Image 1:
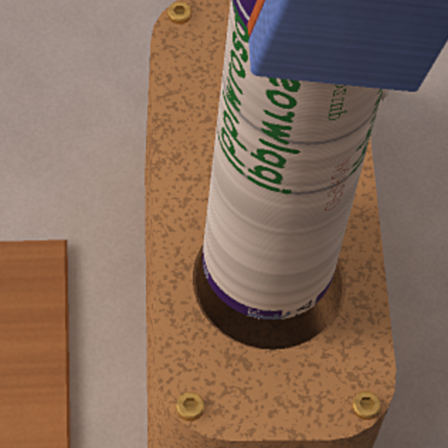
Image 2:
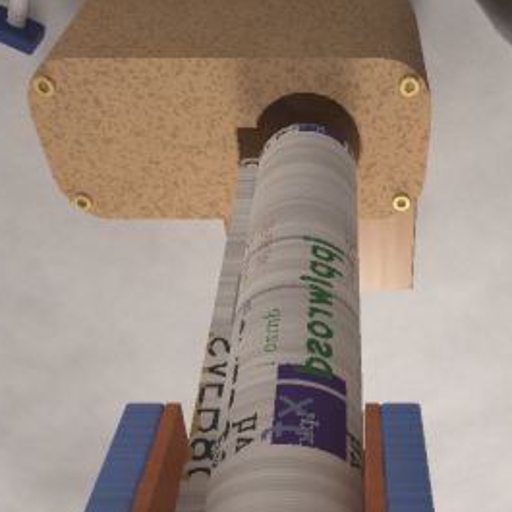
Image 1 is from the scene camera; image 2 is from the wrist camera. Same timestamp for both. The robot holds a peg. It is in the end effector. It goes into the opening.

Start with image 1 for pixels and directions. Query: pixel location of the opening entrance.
[269, 280]

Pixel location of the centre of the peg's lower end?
[268, 258]

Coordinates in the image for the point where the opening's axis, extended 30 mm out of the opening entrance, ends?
[286, 190]

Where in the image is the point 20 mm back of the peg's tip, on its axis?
[280, 198]

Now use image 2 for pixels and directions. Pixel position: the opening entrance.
[306, 147]

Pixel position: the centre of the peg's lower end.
[307, 170]

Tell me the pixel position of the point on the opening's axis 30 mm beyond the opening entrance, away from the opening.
[301, 222]

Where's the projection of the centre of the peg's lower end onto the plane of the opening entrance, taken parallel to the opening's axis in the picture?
[309, 150]

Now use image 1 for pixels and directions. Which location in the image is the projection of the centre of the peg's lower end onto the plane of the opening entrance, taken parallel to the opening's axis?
[264, 282]

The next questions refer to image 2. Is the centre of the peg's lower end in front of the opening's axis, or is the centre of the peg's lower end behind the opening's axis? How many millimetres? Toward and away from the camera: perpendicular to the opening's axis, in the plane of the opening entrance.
0.8 mm behind

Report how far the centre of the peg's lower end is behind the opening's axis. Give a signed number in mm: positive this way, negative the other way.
0.8

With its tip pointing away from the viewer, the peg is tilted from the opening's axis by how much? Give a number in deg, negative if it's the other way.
0

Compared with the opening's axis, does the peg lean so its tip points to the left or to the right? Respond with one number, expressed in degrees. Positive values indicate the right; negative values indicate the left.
0
